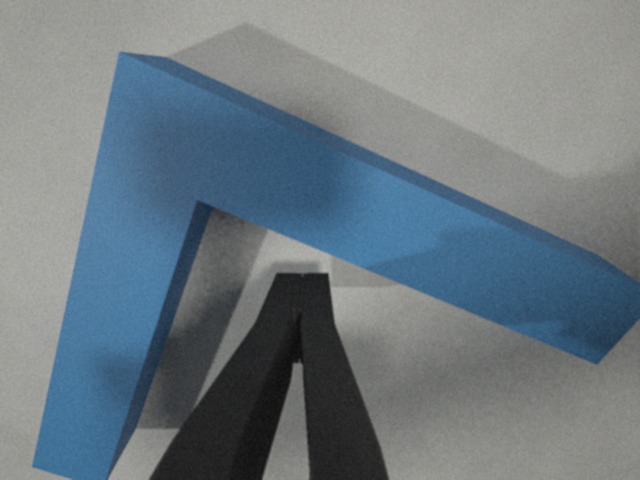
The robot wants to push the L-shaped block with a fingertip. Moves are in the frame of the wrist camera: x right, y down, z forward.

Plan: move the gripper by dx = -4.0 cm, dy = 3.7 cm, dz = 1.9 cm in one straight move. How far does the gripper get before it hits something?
All the way

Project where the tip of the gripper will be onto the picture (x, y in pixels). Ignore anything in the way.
(204, 384)

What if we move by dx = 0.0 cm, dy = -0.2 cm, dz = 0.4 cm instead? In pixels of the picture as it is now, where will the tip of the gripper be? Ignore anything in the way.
(302, 289)

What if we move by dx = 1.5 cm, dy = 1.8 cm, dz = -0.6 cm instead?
(347, 356)

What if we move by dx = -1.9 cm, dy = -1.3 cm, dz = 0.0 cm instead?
(247, 261)

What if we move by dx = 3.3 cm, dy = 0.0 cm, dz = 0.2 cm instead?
(396, 297)
